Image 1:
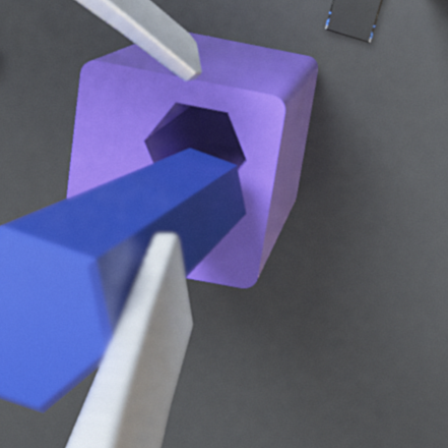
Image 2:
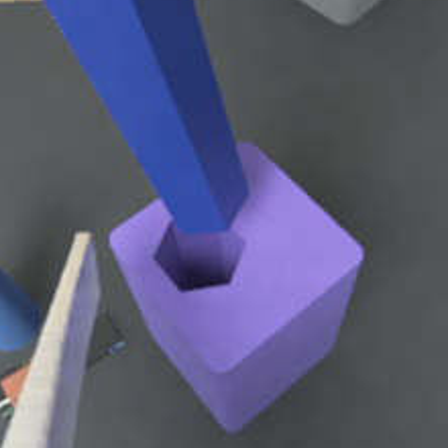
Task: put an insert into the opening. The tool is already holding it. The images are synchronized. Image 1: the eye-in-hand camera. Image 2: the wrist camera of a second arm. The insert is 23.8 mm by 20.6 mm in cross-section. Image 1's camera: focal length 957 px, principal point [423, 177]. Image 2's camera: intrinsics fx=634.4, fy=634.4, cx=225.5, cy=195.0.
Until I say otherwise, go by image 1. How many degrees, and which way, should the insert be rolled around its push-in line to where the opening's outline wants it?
9° counterclockwise.

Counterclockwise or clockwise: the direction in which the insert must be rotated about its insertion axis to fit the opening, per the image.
counterclockwise

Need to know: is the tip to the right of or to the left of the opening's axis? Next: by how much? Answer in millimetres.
Right, 3.7 mm

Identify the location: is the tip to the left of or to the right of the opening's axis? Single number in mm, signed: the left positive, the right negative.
-3.7

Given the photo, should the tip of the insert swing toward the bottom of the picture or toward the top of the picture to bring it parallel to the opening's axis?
Up

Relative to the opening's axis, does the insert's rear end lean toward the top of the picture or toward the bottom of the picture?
Up

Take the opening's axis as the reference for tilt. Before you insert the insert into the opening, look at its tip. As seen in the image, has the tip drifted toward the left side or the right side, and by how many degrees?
The left side, 2 degrees

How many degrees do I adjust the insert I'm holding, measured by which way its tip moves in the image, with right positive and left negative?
2°

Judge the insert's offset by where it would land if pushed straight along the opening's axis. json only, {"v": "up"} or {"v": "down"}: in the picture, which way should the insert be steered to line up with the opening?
{"v": "up"}

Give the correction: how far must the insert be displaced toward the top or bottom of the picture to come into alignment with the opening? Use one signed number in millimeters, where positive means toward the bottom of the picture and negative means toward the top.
-8.3 mm
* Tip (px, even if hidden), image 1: [200, 196]
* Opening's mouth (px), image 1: [195, 150]
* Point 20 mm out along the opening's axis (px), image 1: [175, 169]
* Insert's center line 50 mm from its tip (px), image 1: [150, 231]
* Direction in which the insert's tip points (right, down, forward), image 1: [-0.04, -0.11, 0.99]
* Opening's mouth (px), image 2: [199, 250]
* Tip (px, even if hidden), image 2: [205, 198]
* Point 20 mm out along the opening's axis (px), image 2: [193, 215]
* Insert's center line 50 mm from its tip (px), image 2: [156, 86]
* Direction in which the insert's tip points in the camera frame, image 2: [0.16, 0.44, 0.88]
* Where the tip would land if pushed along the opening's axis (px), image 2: [209, 222]
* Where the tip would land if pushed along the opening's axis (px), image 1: [211, 182]
